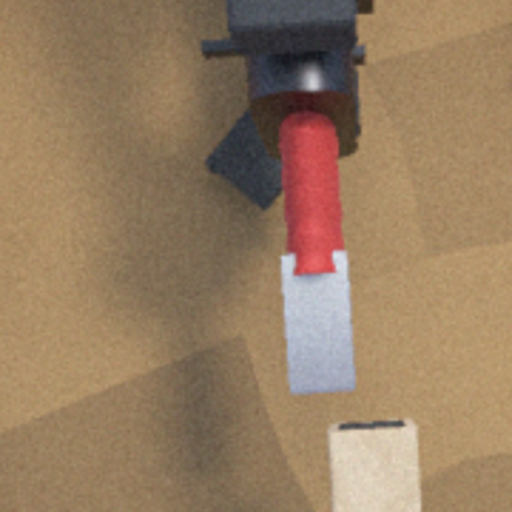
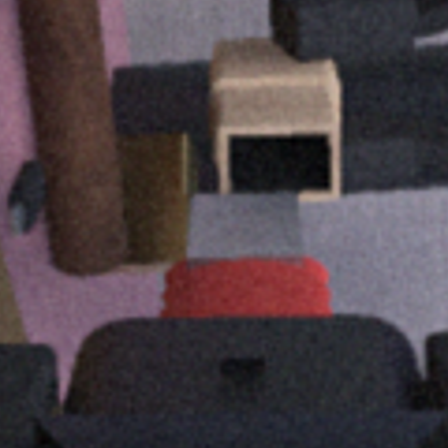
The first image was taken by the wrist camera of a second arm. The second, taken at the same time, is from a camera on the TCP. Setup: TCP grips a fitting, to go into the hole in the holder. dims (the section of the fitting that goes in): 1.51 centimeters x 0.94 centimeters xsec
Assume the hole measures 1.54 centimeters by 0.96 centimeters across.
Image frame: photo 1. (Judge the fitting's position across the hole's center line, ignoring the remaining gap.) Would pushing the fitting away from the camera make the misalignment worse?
Yes
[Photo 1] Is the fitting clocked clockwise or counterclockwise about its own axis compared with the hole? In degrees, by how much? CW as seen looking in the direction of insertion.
0.0°
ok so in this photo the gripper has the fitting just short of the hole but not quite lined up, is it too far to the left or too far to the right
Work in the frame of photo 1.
too far to the left
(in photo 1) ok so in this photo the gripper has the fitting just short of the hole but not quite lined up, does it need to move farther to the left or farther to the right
farther to the right
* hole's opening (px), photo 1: [371, 425]
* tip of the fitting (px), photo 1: [325, 391]
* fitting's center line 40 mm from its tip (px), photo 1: [308, 130]
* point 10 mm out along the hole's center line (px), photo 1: [367, 357]
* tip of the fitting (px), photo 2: [246, 221]
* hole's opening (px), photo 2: [279, 164]
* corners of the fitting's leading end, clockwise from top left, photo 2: [196, 194], [294, 192], [295, 248], [198, 249]
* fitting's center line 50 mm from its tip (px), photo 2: [244, 426]
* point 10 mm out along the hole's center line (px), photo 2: [282, 191]
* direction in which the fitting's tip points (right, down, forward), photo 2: [0.04, -0.29, 0.96]
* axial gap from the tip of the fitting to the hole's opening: 5 mm
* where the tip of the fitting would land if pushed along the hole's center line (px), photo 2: [246, 207]
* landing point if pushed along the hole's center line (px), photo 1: [327, 425]
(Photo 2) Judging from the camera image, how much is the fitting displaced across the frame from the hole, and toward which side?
5 mm toward the left
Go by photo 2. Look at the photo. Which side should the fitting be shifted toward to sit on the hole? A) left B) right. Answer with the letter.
B
